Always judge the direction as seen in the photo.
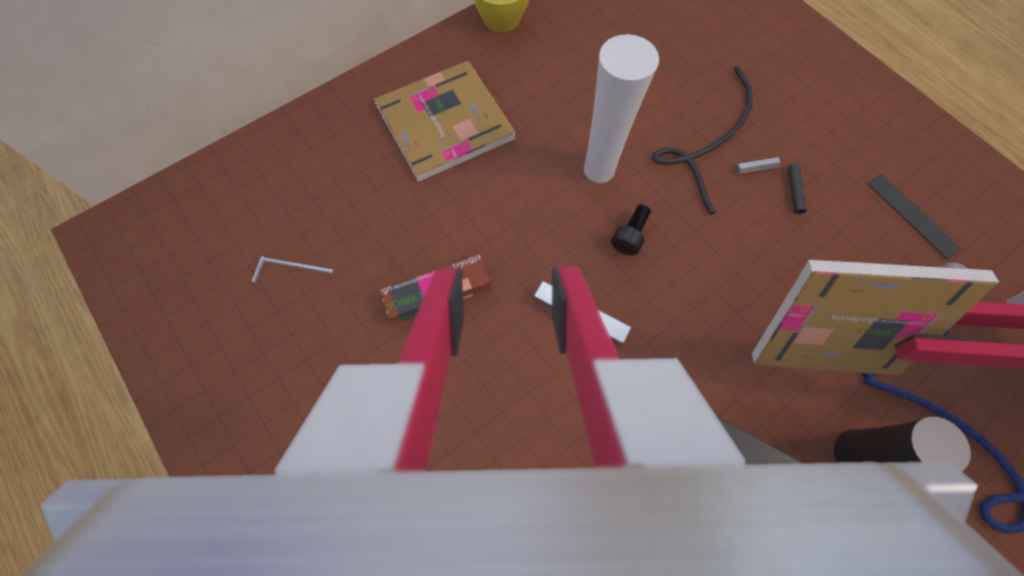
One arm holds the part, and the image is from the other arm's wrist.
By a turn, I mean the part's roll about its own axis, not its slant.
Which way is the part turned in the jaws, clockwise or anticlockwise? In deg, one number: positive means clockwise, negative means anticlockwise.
-13
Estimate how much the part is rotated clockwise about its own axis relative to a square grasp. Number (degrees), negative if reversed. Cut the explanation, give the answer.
-13
